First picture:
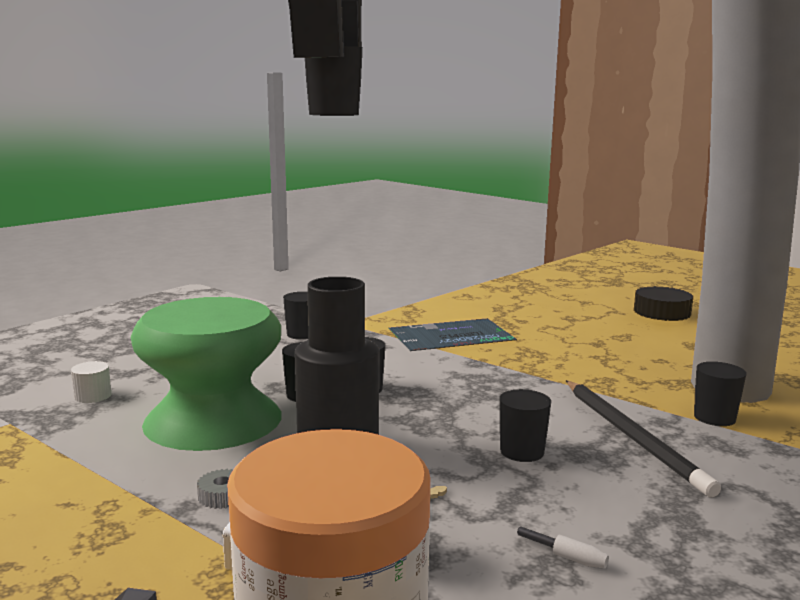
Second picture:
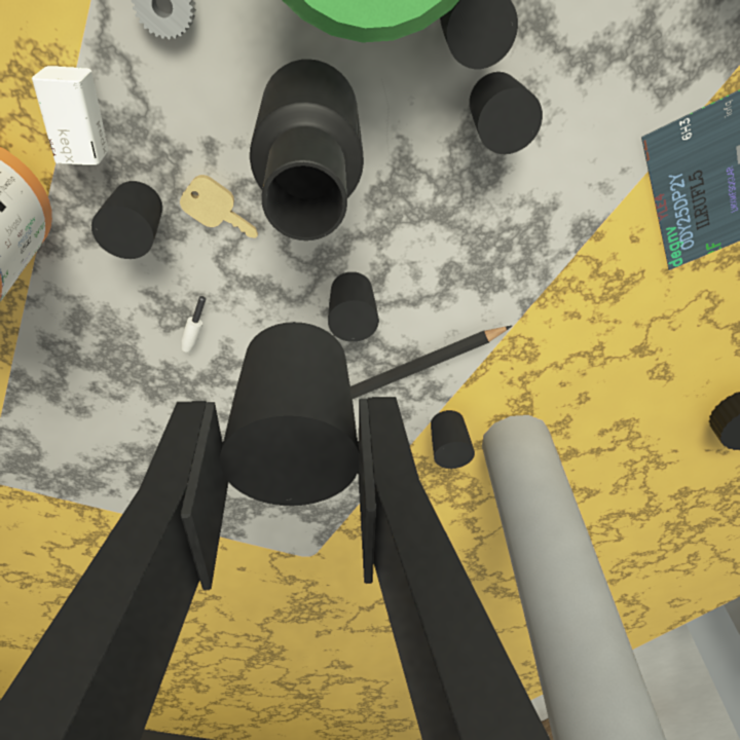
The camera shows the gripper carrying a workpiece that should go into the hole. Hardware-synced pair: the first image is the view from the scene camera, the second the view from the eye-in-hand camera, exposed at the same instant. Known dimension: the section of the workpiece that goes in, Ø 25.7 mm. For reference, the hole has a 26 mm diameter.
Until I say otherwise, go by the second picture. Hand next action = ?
It's lined up and straight, so guide it straight in.
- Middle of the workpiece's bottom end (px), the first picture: [334, 114]
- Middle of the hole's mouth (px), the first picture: [336, 283]
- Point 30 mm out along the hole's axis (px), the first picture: [335, 224]
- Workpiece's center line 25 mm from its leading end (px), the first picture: [333, 59]
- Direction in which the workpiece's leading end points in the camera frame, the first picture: [-0.01, 0.96, 0.28]
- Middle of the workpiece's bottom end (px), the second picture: [295, 362]
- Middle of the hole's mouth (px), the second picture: [304, 203]
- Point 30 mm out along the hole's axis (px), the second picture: [302, 247]
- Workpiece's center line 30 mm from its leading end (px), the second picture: [290, 462]
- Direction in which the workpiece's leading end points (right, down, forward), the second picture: [-0.06, -0.66, 0.75]
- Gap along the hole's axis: 82.7 mm
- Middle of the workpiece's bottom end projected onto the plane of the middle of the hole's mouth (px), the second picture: [304, 203]
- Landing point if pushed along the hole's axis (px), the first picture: [336, 283]
